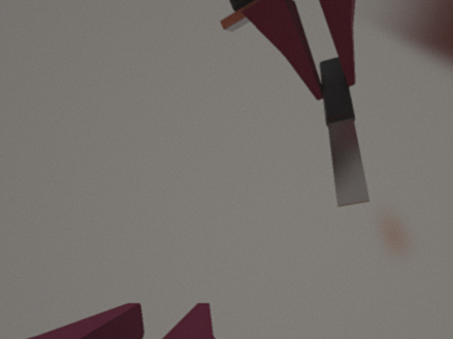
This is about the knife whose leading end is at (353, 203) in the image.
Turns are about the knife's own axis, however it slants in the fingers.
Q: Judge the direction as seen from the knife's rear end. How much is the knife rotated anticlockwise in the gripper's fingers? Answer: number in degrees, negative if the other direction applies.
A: 12
